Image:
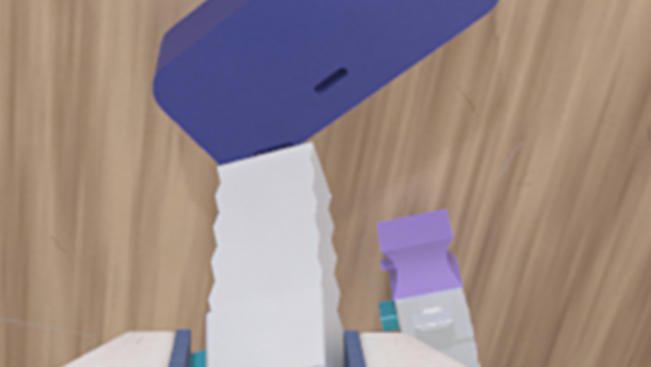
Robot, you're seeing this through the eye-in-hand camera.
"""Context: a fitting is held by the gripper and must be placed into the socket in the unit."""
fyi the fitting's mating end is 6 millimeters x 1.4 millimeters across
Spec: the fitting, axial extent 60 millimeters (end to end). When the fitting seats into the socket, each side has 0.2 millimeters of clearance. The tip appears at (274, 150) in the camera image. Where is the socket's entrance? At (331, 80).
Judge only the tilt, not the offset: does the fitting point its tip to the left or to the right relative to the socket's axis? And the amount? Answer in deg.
0 deg
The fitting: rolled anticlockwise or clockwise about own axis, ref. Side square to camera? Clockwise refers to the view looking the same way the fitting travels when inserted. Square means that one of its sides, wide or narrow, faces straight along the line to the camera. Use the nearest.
anticlockwise
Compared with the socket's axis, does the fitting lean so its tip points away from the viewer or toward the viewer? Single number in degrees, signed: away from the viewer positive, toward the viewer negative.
0
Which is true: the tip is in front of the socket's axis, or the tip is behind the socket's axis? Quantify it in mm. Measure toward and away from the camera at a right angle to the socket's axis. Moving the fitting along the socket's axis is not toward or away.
in front, 1 mm
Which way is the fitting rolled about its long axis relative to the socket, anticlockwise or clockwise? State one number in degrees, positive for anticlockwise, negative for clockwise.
-23
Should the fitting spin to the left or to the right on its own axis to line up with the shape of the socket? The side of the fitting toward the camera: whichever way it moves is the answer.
left
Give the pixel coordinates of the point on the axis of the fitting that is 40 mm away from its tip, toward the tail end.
(277, 351)
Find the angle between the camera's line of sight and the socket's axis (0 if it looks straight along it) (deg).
29 deg
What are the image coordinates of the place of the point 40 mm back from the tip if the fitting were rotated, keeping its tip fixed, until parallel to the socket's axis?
(275, 349)
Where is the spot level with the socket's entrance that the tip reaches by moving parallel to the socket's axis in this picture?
(273, 76)
